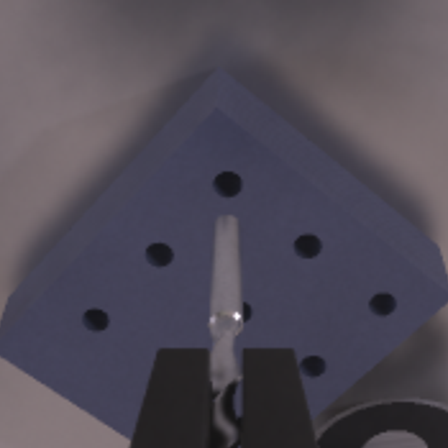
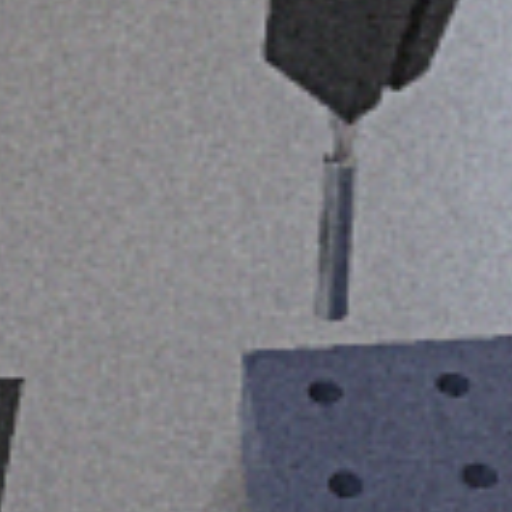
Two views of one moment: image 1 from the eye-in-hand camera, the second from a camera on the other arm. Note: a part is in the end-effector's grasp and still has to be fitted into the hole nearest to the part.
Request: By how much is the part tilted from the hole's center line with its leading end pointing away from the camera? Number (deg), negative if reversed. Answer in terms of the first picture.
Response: 0.0
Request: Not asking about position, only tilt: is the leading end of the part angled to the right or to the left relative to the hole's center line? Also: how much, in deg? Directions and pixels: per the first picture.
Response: 0.6° left
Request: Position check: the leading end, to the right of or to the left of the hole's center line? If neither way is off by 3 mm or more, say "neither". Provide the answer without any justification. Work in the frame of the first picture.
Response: neither
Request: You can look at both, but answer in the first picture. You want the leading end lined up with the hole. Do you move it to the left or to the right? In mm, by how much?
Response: 0.1 mm left
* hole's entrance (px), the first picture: (227, 184)
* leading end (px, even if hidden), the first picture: (227, 226)
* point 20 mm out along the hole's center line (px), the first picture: (225, 254)
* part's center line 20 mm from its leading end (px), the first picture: (226, 307)
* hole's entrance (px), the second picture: (325, 391)
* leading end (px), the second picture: (330, 313)
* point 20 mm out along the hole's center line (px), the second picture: (332, 266)
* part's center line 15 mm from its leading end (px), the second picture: (336, 215)
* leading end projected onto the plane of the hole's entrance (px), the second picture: (325, 391)
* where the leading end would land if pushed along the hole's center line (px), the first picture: (228, 184)
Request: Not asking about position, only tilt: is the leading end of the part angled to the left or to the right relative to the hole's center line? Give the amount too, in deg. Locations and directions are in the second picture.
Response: 0.4° left
